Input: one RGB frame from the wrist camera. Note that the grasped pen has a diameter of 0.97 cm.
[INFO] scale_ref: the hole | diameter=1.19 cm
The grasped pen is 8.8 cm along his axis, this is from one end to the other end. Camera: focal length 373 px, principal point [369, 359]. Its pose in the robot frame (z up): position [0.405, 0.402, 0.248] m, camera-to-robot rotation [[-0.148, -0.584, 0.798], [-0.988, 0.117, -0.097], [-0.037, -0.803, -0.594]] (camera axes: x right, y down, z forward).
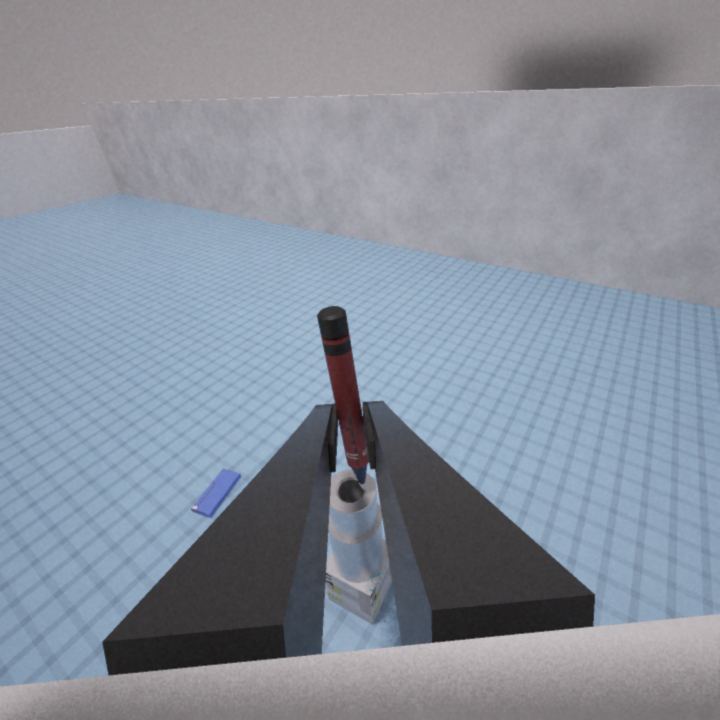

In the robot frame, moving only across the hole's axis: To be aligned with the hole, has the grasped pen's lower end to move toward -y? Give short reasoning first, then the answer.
Move to the right ≈ -5.6 mm, along [-0.04, -1.00, 0.00]
Move further from the camera ≈ 0.4 mm, along [1.00, -0.04, 0.00]
y: -5.6 × -1.0 + 0.4 × -0.04 = 5.6 mm
=> No

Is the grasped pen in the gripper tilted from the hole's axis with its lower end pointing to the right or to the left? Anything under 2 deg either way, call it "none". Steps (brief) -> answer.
Lower end at [363, 488]
50 mm back along its center line: [347, 401]
If it were straight, that would be at [357, 408]
The difference has a component of 8.8 px to the left
At about 2.66 px/mm, that's 8.8 / 2.66 = 3.3 mm
Its upper end leans asin(3.3 / 50) = 4° that way, so its lower end points to the right
=> Right

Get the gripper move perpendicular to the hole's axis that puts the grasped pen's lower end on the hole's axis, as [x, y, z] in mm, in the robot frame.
[0.6, 5.6, 0.0]

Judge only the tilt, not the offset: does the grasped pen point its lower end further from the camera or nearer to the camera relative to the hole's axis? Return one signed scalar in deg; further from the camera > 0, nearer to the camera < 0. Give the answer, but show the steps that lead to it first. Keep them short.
If it were straight, the grasped pen would be seen about 35° from end-on
It's seen about 40° from end-on
Its upper end leans 40 - 35 = 5° further from the camera, so its lower end points nearer to the camera
=> -5

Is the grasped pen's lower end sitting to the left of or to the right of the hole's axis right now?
Right

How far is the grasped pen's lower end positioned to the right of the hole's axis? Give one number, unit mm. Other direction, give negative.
5.6

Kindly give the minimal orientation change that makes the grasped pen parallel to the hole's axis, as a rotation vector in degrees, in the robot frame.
[4, -5, 0]

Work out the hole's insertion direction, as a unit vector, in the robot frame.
[0.00, 0.00, -1.00]

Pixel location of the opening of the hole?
[351, 489]

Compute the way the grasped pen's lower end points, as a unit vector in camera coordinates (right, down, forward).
[0.11, 0.84, 0.52]

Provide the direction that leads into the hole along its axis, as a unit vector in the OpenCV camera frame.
[0.04, 0.80, 0.59]

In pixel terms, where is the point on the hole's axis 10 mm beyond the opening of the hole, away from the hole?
[349, 475]

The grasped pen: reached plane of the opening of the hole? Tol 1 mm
Yes

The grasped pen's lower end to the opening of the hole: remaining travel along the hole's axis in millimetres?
0.2 mm

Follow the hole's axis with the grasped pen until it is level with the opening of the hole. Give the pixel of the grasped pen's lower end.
[363, 488]
